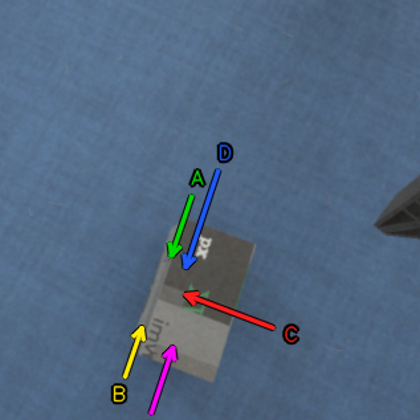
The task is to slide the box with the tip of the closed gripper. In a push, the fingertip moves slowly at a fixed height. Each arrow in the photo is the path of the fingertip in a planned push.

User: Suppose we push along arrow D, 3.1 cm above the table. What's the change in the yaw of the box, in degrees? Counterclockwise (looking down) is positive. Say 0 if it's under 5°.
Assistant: 6

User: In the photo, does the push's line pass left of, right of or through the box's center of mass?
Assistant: Left of it

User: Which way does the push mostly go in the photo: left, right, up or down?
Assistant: down

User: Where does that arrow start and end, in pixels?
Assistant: From (218, 170) to (185, 267)
